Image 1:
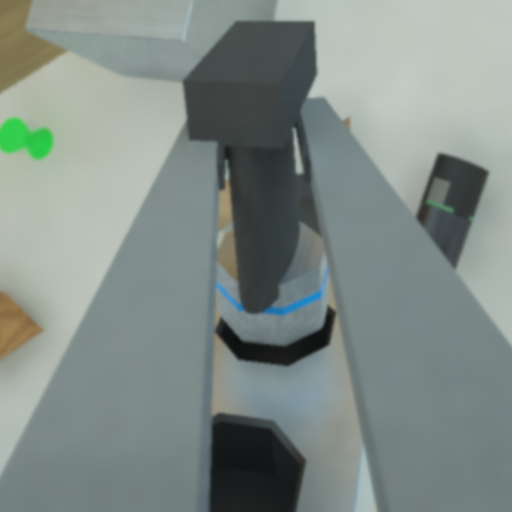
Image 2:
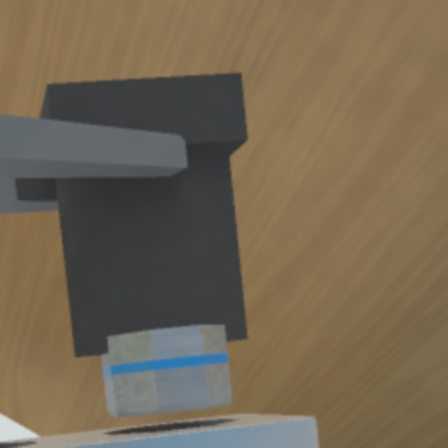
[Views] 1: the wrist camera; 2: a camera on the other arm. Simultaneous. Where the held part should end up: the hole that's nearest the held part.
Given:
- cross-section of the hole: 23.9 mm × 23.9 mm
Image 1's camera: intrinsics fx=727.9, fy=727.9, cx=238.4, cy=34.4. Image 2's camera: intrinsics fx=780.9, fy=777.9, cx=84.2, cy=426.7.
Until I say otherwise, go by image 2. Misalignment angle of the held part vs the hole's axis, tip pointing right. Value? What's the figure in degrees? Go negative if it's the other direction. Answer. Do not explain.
0
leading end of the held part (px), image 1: (274, 309)
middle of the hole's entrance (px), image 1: (275, 321)
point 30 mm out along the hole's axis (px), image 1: (266, 204)
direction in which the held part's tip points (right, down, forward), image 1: [0.08, 0.95, 0.30]
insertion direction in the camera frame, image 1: [0.08, 0.95, 0.30]
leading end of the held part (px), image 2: (169, 410)
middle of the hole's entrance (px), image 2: (169, 426)
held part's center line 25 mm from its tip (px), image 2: (155, 285)
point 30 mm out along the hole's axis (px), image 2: (154, 276)
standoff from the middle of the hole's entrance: 3 mm
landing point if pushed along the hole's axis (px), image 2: (170, 426)
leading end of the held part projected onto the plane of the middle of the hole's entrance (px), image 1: (275, 321)
